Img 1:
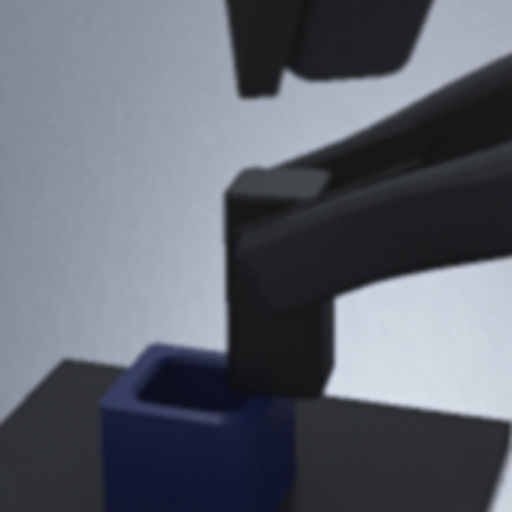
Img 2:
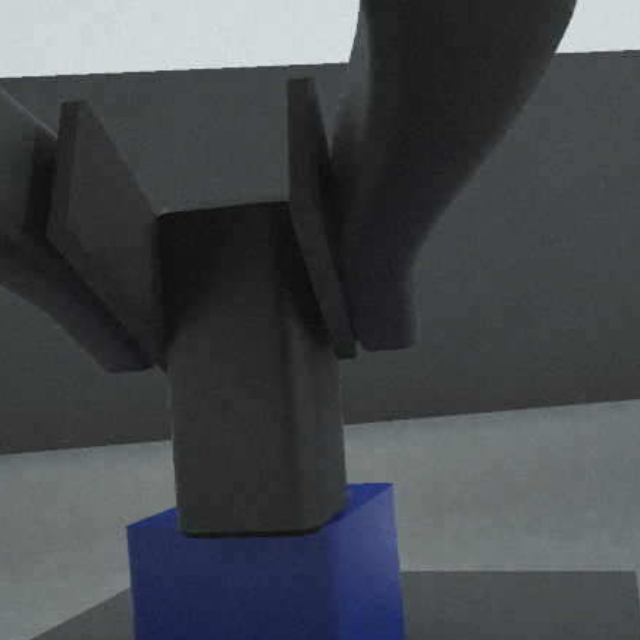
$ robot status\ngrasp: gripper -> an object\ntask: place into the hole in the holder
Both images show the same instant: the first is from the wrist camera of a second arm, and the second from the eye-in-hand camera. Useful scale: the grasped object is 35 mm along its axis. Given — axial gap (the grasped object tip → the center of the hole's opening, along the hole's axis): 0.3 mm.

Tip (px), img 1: [282, 378]
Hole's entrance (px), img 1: [198, 383]
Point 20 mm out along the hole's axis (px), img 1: [195, 273]
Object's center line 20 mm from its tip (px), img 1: [280, 268]
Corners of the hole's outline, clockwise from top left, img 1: [165, 354], [267, 368], [235, 414], [128, 398]
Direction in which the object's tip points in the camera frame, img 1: [0.06, 0.96, 0.26]
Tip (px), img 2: [267, 522]
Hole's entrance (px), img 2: [269, 503]
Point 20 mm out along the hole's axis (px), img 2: [257, 350]
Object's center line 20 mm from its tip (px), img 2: [255, 345]
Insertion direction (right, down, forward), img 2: [0.08, 1.00, 0.00]
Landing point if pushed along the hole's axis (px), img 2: [267, 524]
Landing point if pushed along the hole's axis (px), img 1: [282, 380]
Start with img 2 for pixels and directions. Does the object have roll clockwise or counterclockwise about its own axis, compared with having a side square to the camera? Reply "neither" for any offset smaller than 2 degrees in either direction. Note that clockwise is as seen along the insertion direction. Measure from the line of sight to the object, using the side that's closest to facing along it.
Clockwise
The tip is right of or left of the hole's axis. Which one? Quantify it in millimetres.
0 mm
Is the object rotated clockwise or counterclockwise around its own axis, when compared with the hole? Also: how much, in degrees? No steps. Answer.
4 degrees counterclockwise
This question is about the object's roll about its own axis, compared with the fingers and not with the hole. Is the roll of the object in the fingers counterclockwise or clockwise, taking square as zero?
Clockwise
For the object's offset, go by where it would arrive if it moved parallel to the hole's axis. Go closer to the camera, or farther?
Farther.
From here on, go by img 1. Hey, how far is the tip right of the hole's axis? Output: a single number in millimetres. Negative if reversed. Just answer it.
14
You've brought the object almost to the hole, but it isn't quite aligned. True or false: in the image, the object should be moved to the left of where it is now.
True
